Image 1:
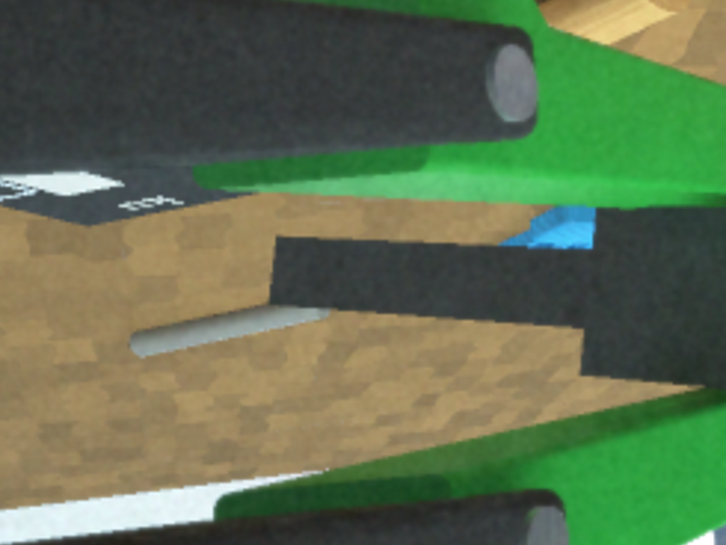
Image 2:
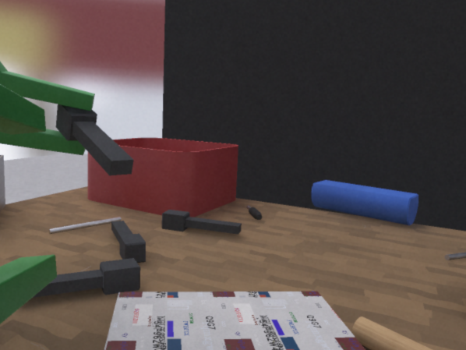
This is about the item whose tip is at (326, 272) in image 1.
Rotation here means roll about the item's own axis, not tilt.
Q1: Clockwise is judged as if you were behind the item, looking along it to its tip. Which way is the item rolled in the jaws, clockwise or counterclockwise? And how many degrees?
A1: clockwise, 6.1 deg
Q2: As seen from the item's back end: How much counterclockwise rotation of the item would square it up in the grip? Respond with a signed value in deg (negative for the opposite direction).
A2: +6.1
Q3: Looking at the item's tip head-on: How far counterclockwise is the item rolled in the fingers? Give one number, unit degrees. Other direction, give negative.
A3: +6.1
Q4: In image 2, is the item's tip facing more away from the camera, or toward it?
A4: toward
